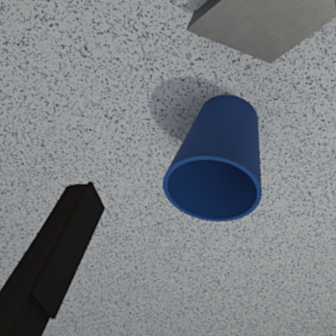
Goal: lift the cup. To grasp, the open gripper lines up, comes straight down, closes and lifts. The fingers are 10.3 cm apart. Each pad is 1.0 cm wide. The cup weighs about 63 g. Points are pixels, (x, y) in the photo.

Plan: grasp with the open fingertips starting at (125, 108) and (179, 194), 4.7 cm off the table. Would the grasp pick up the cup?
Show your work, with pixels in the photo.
Way in: clear.
Between the pads: nothing. They close 1.4 cm to the side of it.
Answer: No
